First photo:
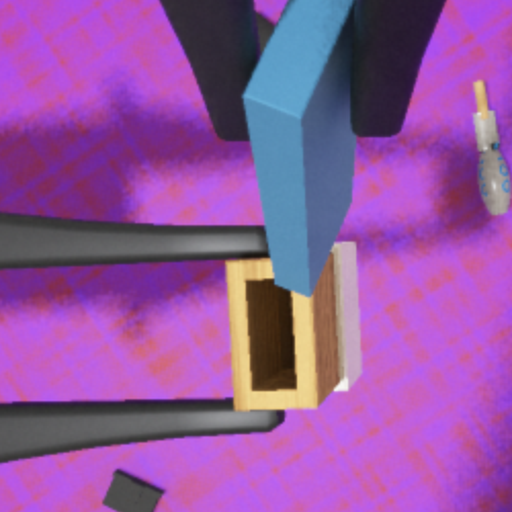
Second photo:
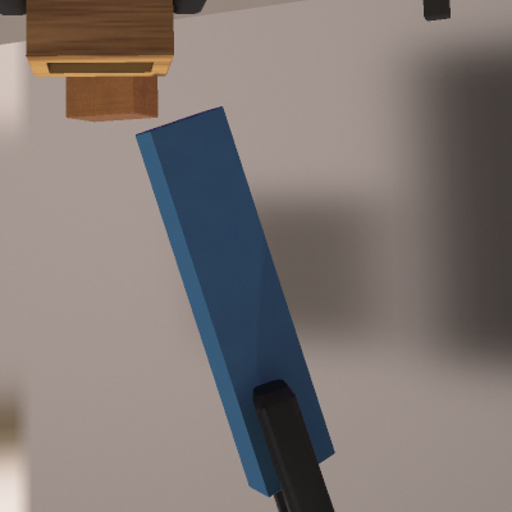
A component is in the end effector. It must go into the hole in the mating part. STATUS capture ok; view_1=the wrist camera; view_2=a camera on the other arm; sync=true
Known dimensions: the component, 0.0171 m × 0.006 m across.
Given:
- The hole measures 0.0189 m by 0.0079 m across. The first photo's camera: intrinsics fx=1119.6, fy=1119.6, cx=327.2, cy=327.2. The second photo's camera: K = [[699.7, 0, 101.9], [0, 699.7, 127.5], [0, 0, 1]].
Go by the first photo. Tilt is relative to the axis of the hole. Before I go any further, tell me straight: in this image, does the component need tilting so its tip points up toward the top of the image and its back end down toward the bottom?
Yes
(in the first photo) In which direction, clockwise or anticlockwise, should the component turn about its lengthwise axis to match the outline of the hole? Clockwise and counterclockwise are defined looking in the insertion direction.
Anticlockwise
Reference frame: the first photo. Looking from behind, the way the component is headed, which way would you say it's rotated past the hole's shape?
Clockwise.
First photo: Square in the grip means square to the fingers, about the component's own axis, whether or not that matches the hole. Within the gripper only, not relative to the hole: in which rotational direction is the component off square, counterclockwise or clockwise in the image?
Clockwise
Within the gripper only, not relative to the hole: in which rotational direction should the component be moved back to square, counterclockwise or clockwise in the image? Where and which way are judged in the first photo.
Counterclockwise
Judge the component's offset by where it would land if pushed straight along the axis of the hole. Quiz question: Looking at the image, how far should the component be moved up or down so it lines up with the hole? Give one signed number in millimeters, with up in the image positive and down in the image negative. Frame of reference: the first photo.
-15.5 mm
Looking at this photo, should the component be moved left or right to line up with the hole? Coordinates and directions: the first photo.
It should be moved left.
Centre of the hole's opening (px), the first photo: (271, 335)
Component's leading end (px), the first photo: (313, 243)
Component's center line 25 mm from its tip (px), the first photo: (311, 190)
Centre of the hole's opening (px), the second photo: (100, 67)
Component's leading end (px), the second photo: (179, 120)
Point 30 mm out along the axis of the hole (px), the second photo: (101, 235)
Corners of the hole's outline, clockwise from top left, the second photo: (46, 63), (154, 62), (151, 72), (49, 73)
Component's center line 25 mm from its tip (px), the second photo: (219, 243)
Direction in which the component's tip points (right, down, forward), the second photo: [-0.31, -0.95, 0.00]
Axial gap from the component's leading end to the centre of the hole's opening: 8.2 mm
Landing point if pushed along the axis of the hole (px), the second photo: (178, 78)
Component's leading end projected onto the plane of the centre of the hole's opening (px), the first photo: (321, 242)
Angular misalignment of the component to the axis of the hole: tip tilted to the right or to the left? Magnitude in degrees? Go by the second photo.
17° left
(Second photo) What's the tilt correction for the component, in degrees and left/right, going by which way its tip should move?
17° right
